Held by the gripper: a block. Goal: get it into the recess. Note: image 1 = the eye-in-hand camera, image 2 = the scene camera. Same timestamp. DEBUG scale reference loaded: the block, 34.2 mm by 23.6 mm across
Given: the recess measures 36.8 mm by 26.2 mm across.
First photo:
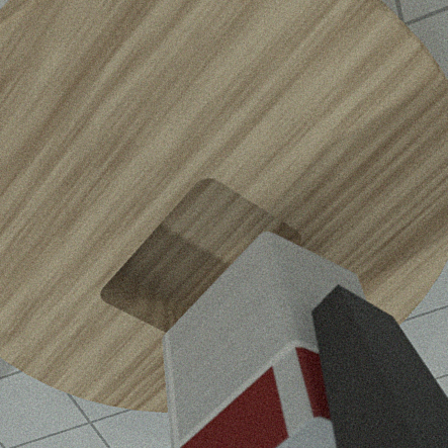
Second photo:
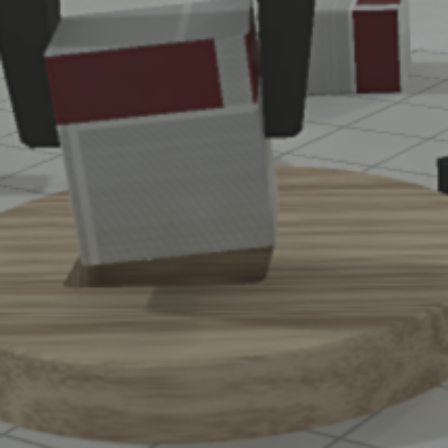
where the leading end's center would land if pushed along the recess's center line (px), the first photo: [250, 277]
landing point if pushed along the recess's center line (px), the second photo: [186, 279]

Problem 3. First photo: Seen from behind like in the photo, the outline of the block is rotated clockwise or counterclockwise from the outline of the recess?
counterclockwise

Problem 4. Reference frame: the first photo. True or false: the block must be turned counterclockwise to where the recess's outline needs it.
False
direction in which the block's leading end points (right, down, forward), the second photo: [0.11, 0.93, 0.36]

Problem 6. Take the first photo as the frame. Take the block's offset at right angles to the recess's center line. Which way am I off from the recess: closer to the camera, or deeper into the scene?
Deeper into the scene.
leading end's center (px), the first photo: [257, 308]
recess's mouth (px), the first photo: [199, 267]
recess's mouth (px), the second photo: [172, 260]
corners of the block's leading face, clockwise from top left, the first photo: [264, 228], [360, 275], [250, 374], [158, 339]
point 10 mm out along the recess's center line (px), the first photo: [203, 300]
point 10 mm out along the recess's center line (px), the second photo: [168, 209]

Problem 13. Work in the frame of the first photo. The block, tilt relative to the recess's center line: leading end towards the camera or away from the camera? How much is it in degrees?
towards, 5°
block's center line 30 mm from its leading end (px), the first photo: [288, 445]
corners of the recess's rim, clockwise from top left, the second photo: [87, 239], [277, 234], [264, 283], [60, 288]
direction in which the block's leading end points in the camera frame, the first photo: [-0.09, -0.63, 0.77]
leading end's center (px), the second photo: [182, 229]
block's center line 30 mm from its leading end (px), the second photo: [158, 71]

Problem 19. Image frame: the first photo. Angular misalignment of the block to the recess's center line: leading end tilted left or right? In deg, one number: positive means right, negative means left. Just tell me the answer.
0
